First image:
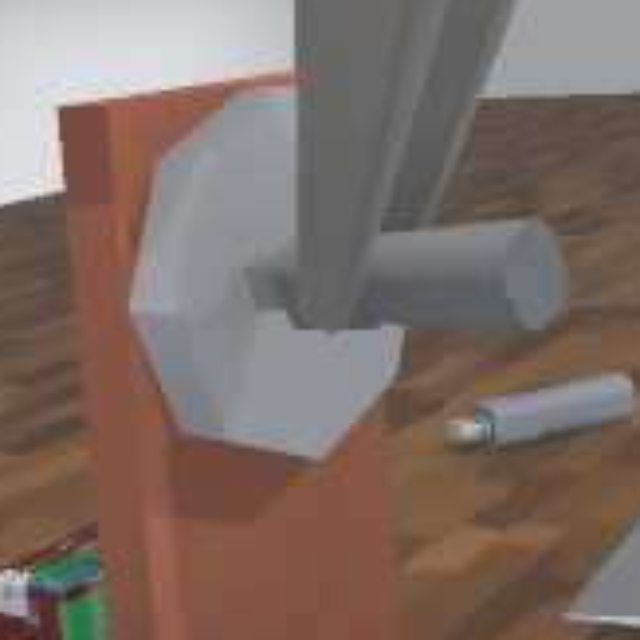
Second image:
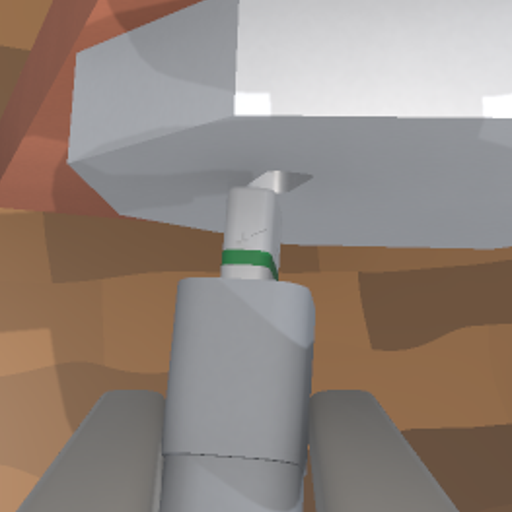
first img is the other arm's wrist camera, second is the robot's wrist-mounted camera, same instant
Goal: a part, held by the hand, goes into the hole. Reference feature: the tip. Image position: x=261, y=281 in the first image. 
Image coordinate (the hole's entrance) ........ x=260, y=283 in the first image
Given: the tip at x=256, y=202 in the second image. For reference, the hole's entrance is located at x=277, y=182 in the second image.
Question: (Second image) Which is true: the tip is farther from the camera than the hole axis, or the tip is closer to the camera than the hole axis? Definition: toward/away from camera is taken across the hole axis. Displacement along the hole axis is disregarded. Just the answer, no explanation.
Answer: closer
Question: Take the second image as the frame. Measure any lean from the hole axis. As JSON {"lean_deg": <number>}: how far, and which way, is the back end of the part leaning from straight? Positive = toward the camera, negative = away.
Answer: {"lean_deg": 6}
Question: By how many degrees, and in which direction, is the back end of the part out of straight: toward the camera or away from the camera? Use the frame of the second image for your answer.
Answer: 6°, toward the camera
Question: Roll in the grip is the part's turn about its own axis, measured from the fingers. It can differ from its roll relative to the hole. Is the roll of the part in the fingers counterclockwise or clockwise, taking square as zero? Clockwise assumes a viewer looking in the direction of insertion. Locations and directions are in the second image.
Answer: counterclockwise
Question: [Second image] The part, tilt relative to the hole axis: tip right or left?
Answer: right
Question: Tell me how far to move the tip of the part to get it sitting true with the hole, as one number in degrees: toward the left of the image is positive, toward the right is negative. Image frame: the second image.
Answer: 2°
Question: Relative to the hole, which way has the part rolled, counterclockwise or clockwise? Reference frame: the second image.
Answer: counterclockwise
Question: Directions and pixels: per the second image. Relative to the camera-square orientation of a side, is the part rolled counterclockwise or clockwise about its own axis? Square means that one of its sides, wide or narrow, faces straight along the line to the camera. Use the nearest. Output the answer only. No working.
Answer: counterclockwise
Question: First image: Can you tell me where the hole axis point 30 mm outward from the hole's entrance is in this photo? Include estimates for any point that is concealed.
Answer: x=400, y=294
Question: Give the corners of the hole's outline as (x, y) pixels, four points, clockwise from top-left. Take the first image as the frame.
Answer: x=249, y=257, x=267, y=252, x=272, y=309, x=253, y=315
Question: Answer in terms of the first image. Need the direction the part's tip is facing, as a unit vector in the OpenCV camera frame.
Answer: [-0.66, 0.09, 0.75]
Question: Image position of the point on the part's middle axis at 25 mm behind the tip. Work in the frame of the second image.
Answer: x=235, y=461
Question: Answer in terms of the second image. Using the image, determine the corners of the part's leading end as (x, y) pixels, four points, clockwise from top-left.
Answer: x=227, y=186, x=273, y=188, x=282, y=216, x=239, y=215
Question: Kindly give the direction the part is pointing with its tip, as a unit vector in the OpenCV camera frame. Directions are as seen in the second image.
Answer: [0.08, -0.92, 0.39]
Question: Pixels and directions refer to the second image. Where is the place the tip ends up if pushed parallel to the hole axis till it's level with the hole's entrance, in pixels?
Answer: x=256, y=178
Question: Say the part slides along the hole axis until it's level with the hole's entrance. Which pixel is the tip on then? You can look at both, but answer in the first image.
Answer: x=250, y=280
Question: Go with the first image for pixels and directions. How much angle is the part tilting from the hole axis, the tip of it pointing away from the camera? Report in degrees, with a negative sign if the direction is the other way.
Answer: 5
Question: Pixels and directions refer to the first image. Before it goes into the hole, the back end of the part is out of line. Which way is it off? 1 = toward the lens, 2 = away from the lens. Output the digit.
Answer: 1
